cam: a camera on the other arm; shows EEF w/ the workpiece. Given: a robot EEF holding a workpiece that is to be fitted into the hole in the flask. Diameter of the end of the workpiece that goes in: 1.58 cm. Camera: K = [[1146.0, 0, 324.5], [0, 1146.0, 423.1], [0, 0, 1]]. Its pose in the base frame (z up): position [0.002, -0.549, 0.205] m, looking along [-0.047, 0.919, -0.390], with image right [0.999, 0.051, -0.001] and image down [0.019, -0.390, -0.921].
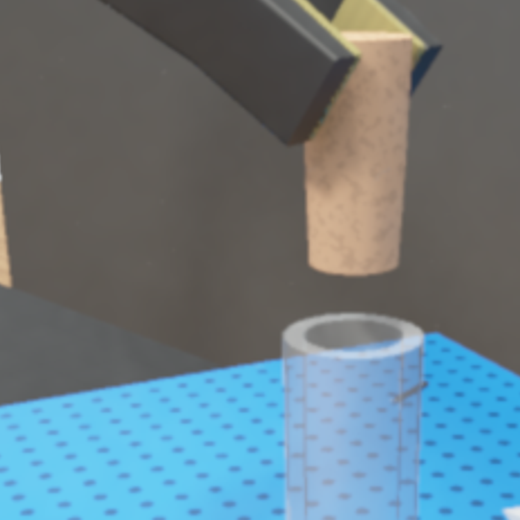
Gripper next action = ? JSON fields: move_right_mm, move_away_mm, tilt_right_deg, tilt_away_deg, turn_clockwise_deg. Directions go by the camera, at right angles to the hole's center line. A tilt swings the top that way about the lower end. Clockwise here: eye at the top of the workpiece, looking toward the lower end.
{"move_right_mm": 0.0, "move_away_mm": 0.0, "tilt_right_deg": 0, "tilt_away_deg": -1, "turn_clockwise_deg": 0}
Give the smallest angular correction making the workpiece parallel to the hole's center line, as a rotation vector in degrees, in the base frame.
[1, 0, 0]
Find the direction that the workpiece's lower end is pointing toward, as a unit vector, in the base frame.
[0.00, -0.01, -1.00]
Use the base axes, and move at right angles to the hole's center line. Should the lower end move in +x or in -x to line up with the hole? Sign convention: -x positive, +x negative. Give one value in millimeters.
0
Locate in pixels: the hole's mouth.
(353, 335)
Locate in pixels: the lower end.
(353, 262)
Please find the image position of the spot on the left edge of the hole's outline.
(303, 334)
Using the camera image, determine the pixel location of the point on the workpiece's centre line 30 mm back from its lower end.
(356, 70)
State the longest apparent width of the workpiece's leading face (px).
88 px
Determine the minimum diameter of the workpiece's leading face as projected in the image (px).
22 px
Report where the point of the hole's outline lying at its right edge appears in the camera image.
(403, 335)
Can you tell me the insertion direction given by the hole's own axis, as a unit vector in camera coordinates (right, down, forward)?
[0.00, 0.92, 0.39]
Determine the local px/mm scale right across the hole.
6.0
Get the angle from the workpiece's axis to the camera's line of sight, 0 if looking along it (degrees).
75.5°
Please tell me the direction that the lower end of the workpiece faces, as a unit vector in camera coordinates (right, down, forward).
[0.00, 0.92, 0.38]
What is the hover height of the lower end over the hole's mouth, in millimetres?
12 mm
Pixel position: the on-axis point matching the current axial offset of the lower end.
(354, 262)
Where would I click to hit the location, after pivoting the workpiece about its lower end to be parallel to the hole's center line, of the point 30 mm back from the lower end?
(355, 70)
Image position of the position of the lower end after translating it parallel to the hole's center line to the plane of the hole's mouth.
(353, 335)
